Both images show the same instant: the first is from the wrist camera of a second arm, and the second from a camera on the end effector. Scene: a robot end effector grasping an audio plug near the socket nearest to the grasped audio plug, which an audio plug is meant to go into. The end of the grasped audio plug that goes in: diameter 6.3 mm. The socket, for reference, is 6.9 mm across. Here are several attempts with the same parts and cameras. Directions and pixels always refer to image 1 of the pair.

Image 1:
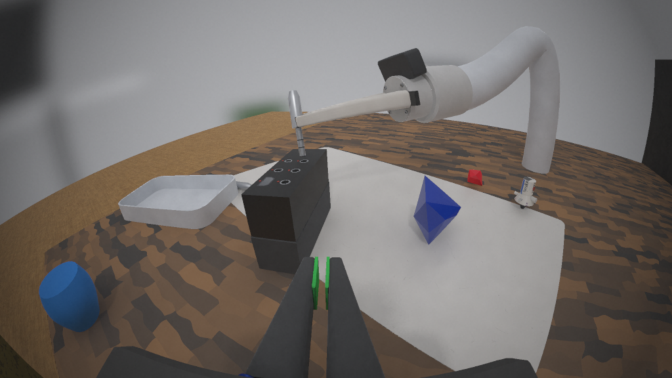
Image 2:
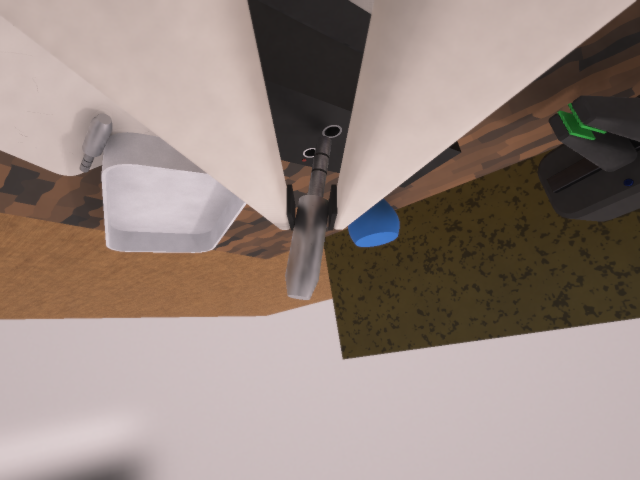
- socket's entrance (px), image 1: [304, 161]
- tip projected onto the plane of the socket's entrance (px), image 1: [303, 160]
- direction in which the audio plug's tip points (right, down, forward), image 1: [0.15, 0.97, 0.16]
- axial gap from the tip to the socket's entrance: 3.5 mm

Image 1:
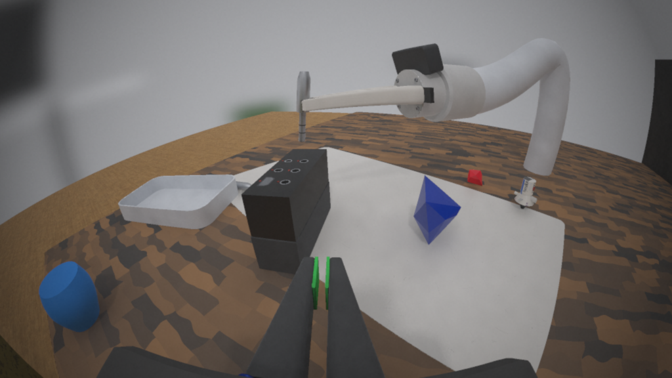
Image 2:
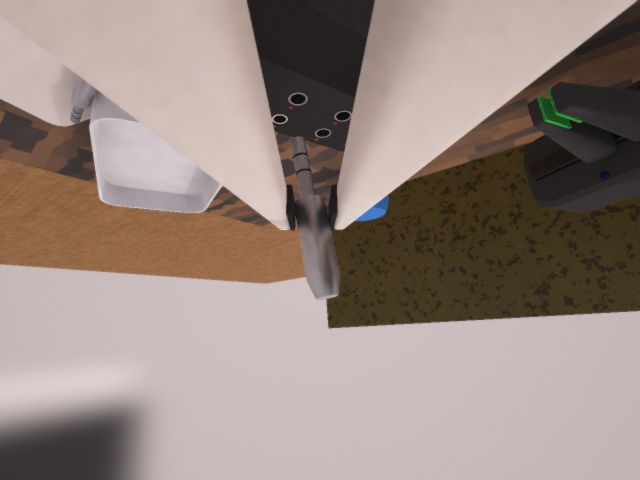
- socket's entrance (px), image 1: [304, 161]
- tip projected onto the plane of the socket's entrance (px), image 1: [303, 160]
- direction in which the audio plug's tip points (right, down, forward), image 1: [-0.07, 0.87, 0.49]
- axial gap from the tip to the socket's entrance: 20.0 mm

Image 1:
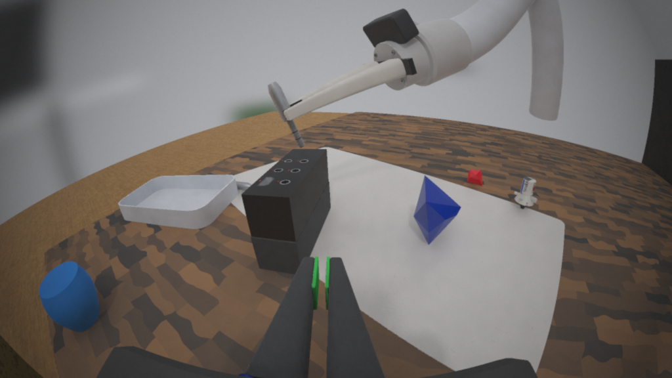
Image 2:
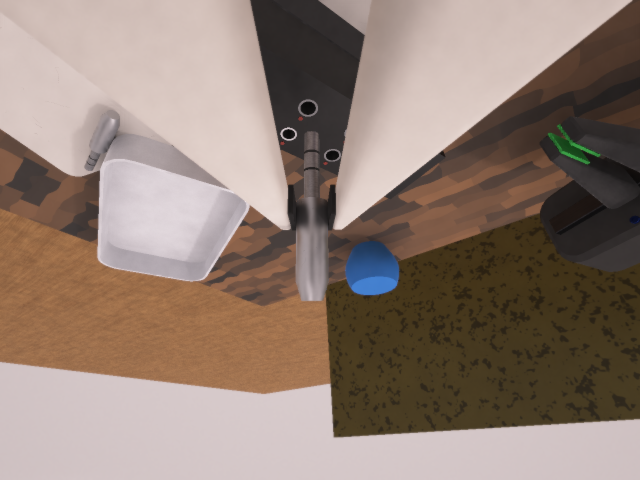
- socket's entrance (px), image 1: [304, 161]
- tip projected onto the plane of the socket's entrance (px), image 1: [303, 161]
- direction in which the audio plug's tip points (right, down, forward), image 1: [0.37, 0.79, 0.49]
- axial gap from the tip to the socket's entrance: 15.5 mm

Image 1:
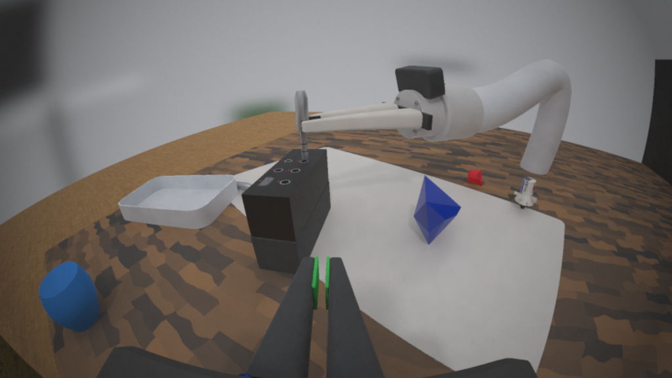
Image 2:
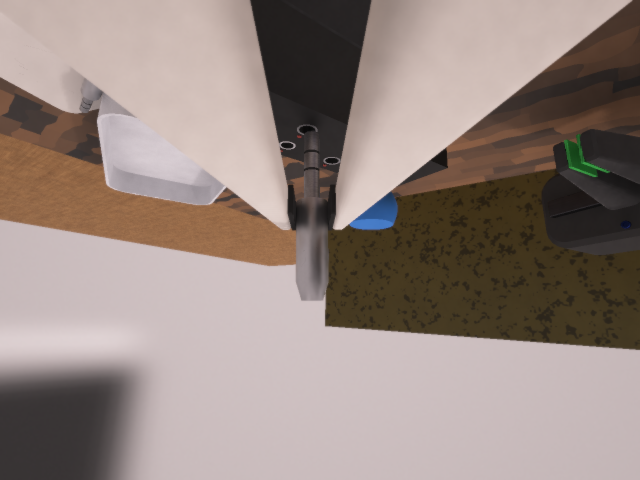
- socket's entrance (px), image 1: [304, 161]
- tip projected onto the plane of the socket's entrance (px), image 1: [305, 161]
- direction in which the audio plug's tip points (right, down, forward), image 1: [0.03, 0.89, 0.46]
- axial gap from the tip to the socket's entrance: 1.8 mm
